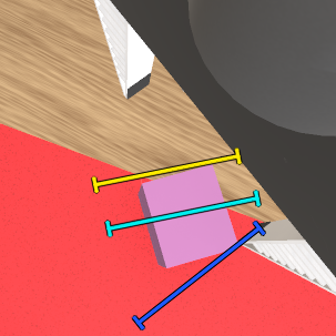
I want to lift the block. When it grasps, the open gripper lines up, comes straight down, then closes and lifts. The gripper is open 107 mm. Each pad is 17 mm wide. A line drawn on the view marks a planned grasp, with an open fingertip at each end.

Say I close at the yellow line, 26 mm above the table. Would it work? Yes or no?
No
